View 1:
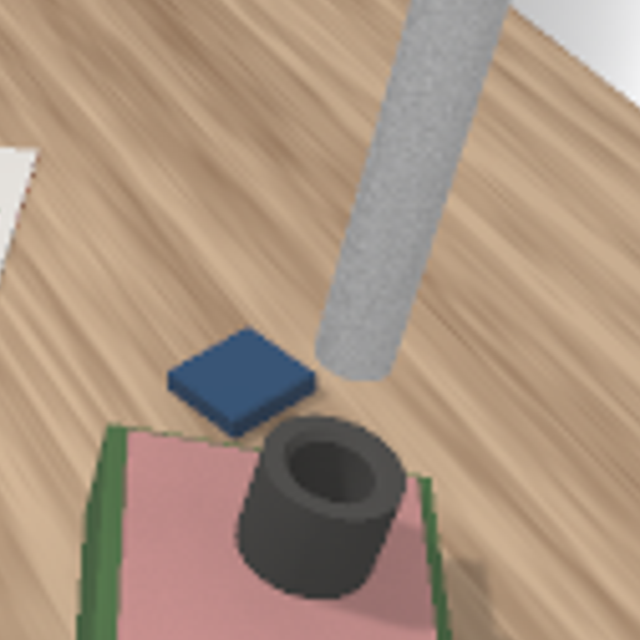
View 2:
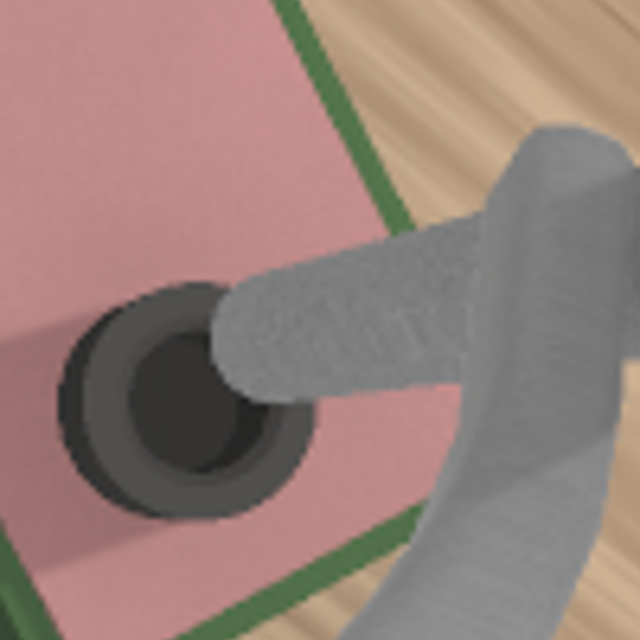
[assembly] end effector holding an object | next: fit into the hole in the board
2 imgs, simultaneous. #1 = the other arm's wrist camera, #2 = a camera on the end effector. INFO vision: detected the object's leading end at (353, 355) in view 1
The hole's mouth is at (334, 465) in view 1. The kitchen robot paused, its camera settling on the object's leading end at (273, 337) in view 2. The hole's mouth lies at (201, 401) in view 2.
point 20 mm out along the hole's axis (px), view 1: (378, 349)
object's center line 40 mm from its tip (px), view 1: (441, 64)
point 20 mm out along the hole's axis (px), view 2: (249, 392)
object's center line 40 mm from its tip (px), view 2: (434, 306)
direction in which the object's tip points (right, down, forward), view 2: [-0.38, 0.15, 0.91]
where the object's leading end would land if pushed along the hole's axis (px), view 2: (222, 351)
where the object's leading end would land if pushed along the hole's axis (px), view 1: (309, 476)
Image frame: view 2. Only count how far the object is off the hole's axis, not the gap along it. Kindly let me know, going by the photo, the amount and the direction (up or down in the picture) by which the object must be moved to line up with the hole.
Down, 4.2 mm
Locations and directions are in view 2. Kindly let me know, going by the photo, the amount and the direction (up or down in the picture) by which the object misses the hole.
Up, 4.2 mm
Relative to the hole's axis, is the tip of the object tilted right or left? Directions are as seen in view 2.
left
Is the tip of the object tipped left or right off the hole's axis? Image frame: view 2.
left
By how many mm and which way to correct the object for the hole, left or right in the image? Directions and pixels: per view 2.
1.7 mm left
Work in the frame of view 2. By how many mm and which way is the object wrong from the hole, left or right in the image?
1.7 mm right
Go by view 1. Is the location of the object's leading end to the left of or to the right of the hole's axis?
left
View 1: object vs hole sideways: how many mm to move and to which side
2.6 mm, right
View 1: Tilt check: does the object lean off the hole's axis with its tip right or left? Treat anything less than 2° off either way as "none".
right
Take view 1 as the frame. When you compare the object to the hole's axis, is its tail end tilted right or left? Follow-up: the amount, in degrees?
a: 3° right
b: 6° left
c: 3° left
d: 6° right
c
